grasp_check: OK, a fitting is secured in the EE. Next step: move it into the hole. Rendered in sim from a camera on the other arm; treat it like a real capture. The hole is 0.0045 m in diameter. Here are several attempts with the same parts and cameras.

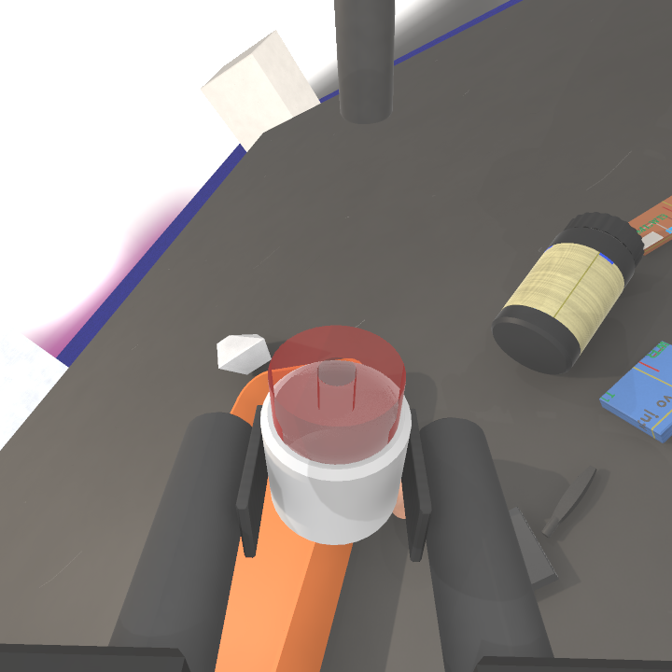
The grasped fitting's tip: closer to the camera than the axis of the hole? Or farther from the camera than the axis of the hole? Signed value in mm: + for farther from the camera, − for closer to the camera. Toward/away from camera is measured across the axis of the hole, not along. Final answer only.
0.6
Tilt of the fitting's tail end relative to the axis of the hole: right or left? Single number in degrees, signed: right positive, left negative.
-4
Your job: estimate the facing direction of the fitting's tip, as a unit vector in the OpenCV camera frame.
[0.06, 0.67, 0.74]

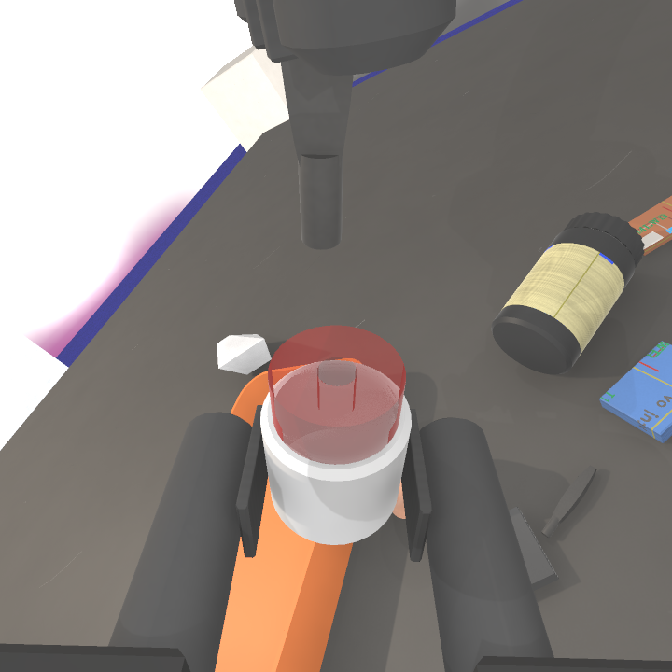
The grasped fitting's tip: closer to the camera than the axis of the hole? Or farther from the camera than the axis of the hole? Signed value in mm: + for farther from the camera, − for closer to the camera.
3.8
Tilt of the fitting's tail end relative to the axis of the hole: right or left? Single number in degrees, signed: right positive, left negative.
-1
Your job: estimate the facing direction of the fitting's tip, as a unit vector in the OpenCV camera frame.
[0.00, 0.74, 0.67]

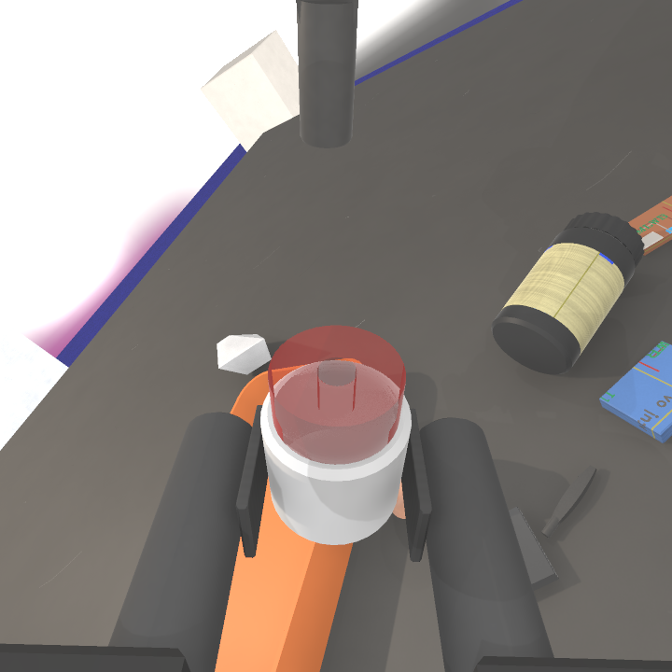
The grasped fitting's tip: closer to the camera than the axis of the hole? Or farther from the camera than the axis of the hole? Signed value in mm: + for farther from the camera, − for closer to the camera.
-0.3
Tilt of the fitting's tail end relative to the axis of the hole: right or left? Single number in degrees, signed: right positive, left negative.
1
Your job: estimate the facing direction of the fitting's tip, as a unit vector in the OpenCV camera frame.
[-0.02, 0.72, 0.70]

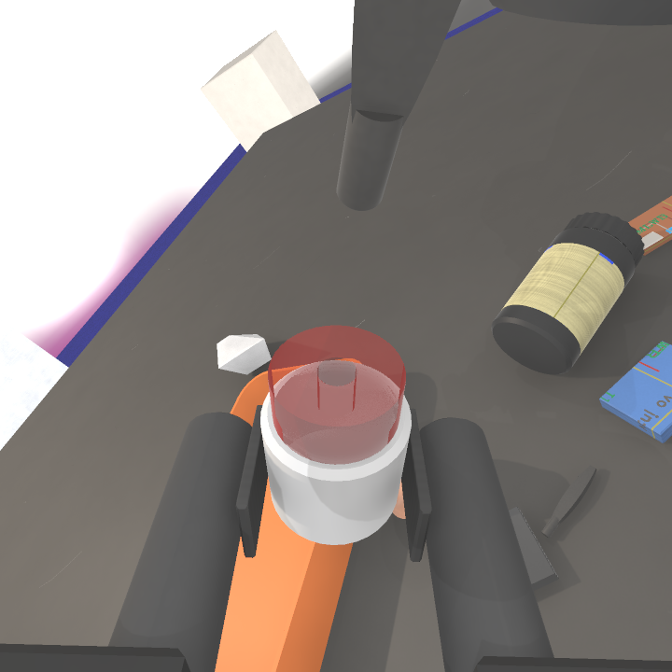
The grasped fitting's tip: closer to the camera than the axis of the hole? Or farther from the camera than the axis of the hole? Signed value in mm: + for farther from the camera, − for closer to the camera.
0.5
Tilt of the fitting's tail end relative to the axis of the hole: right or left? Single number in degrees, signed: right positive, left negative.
7
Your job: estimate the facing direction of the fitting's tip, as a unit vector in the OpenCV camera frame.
[-0.11, 0.45, 0.89]

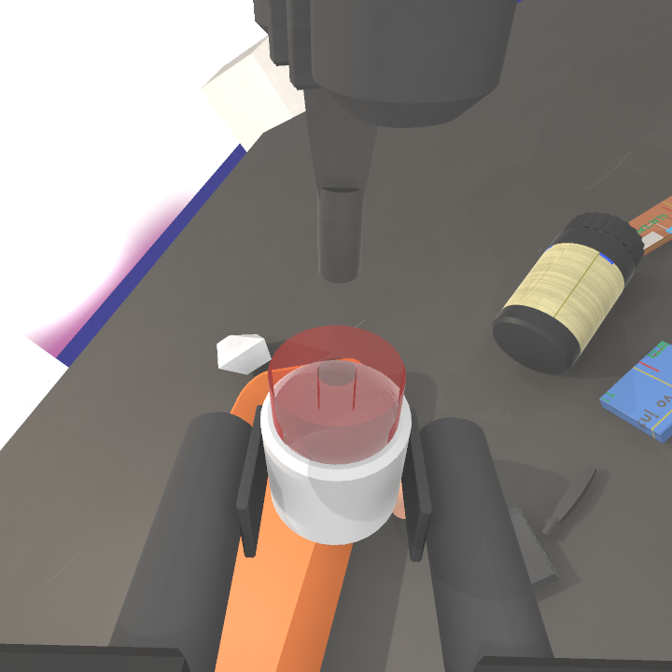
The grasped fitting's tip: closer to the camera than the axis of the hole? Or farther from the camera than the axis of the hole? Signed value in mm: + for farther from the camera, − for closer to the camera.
0.0
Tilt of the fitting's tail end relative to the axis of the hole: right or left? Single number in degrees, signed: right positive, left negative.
0
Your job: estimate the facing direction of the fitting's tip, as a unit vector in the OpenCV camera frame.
[-0.01, 0.74, 0.67]
